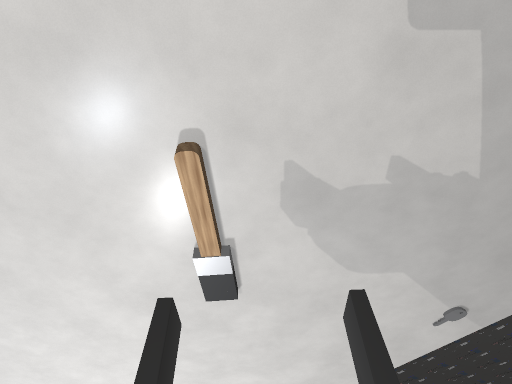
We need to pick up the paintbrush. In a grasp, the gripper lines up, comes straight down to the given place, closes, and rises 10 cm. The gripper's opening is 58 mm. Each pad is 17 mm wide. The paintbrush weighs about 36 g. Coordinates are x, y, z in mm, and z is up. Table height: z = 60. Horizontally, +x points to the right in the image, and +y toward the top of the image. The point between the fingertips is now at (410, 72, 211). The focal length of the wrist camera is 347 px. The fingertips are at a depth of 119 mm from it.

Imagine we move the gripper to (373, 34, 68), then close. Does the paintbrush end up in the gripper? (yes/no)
yes

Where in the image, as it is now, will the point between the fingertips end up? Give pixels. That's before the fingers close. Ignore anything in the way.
(202, 162)

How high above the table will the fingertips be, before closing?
8 mm
